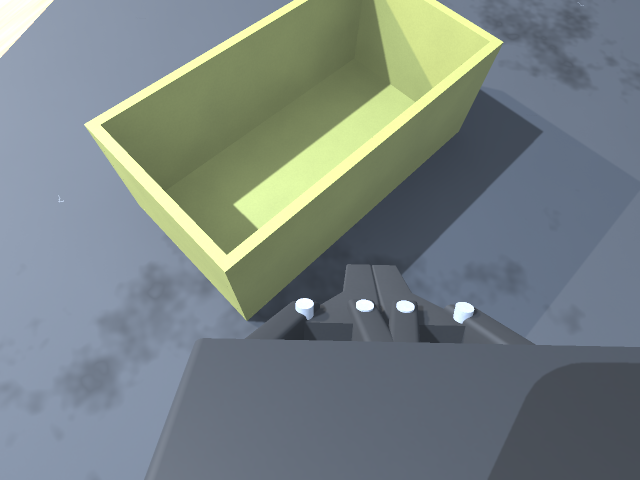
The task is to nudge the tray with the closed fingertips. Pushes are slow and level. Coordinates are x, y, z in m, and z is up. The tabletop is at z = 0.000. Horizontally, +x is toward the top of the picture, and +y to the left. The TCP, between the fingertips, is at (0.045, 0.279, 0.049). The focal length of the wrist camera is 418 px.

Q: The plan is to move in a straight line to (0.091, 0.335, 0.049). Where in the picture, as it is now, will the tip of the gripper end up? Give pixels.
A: (208, 164)

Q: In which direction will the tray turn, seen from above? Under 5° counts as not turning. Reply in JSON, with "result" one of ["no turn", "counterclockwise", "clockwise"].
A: {"result": "clockwise"}

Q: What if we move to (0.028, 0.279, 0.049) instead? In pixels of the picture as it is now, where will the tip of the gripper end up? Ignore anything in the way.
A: (372, 340)

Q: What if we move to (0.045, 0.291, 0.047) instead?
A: (332, 288)
